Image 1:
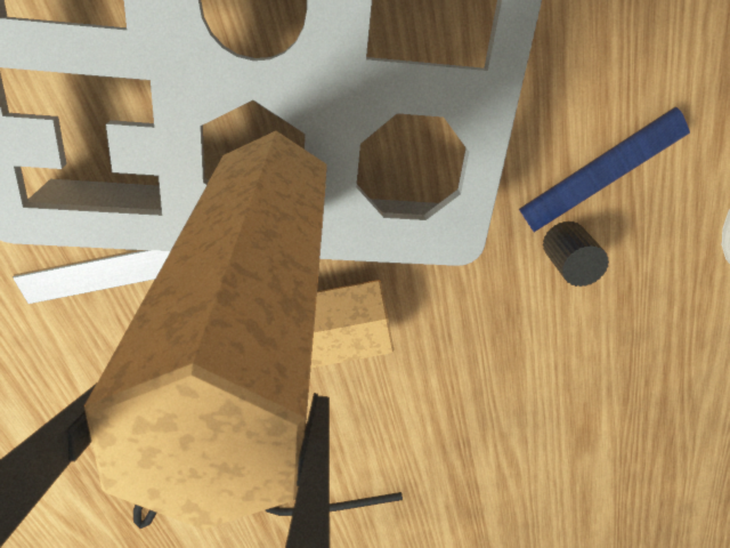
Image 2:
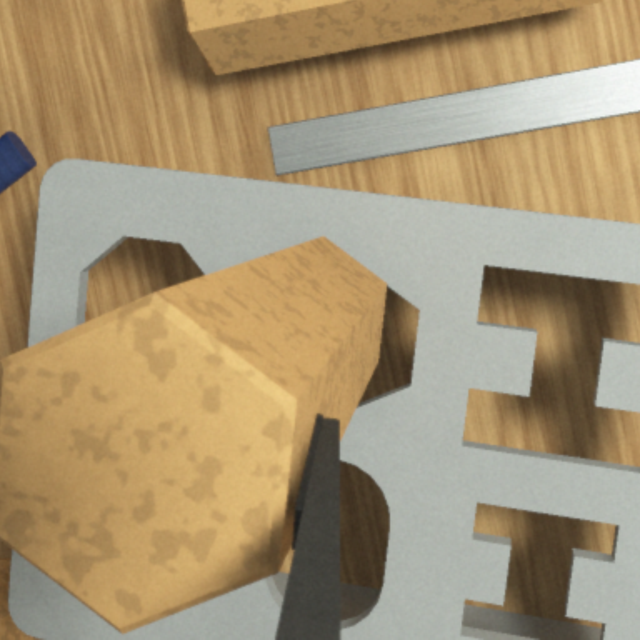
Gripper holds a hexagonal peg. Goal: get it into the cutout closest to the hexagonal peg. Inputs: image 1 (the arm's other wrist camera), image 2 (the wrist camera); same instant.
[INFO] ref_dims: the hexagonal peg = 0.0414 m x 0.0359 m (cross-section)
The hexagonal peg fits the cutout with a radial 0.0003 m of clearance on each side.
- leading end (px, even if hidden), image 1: (275, 186)
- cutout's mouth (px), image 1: (253, 158)
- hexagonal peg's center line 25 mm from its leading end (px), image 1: (266, 216)
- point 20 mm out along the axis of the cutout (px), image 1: (247, 178)
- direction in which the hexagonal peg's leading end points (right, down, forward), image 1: [-0.03, -0.52, 0.85]
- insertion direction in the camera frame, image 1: [-0.08, -0.51, 0.86]
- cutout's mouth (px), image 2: (349, 339)
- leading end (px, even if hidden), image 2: (316, 313)
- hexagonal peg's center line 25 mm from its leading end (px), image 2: (297, 328)
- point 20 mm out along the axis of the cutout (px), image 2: (334, 354)
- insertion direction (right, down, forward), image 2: [0.13, -0.07, 0.99]
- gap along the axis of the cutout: 7.1 mm
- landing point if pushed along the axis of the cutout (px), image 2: (321, 309)
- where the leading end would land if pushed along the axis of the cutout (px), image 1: (276, 179)

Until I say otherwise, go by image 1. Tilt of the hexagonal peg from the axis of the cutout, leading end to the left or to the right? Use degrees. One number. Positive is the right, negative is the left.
3

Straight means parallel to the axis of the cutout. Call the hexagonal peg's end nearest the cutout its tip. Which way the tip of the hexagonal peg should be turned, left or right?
It should be turned to the left.

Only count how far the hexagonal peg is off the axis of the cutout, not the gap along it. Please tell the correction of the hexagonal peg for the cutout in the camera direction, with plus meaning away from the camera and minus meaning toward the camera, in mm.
-5.5 mm

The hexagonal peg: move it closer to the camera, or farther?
Closer

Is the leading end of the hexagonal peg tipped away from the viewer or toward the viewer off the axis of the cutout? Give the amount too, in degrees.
1° toward

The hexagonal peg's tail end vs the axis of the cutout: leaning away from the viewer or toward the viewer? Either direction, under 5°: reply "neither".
neither

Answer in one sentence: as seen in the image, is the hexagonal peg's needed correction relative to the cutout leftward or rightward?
Its needed correction is leftward.

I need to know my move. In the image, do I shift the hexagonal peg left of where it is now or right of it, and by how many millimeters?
Left of it, 9.6 mm

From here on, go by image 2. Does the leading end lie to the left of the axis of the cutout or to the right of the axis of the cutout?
left

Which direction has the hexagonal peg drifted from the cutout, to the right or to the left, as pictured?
It has drifted to the left.
